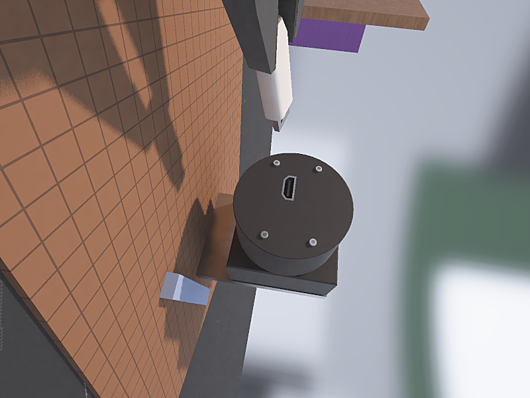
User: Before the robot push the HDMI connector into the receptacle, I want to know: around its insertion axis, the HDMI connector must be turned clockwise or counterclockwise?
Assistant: Counterclockwise

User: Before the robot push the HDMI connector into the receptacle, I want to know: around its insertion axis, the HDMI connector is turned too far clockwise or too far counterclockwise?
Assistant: Too far clockwise

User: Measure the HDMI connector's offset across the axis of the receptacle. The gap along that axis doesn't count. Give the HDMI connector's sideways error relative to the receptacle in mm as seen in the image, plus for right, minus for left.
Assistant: -9 mm

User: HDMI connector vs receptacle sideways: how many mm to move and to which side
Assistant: 9 mm, right

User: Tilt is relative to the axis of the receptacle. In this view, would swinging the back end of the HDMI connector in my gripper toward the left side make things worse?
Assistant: Yes

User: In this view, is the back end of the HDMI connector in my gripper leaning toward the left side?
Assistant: Yes

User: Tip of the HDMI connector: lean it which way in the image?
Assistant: Left

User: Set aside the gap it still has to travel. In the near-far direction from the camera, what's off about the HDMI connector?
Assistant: It's too far from the camera.
